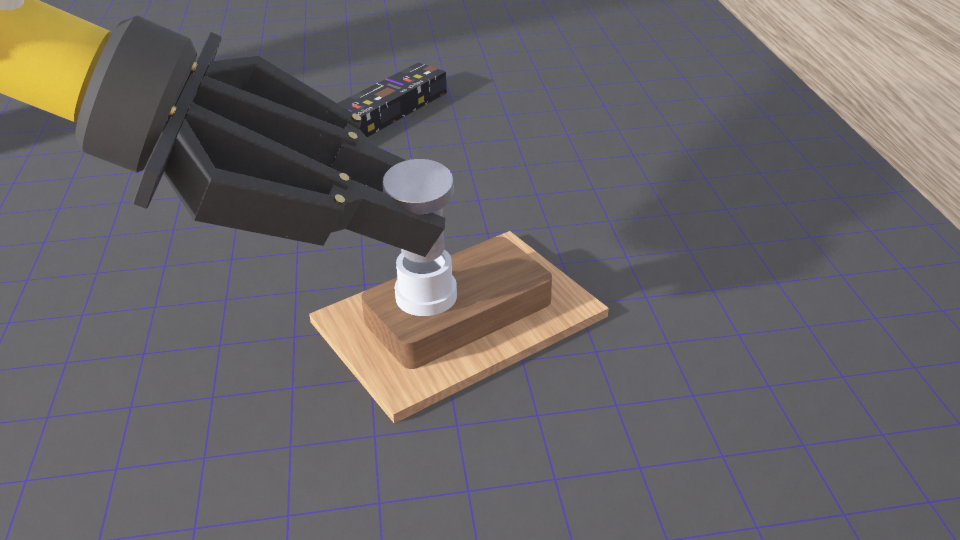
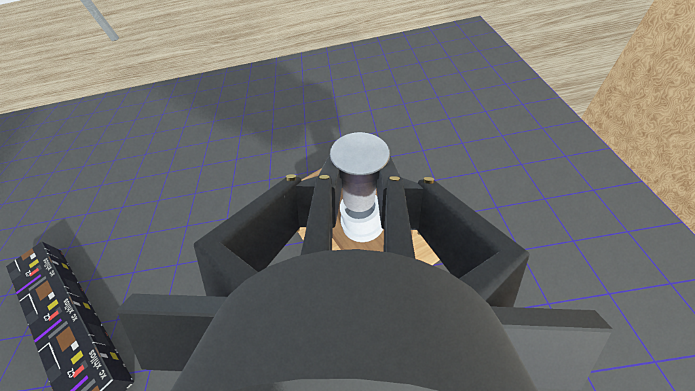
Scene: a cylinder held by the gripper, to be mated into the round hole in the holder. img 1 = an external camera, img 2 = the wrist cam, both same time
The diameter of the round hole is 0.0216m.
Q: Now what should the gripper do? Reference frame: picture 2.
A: Tilt the cylinder's tail end 7° to the left, pivoting on its tip. Then push it straight in.
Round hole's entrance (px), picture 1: [423, 261]
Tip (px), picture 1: [423, 250]
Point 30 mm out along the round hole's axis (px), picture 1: [420, 210]
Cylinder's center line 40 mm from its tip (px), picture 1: [418, 187]
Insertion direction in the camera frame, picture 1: [0.01, 0.80, 0.60]
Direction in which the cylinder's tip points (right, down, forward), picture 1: [0.00, 0.72, 0.69]
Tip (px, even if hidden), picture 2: [358, 200]
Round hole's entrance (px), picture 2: [359, 205]
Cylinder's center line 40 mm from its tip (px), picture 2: [359, 157]
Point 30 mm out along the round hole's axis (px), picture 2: [354, 177]
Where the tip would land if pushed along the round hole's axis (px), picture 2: [359, 205]
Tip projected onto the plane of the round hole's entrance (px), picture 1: [423, 261]
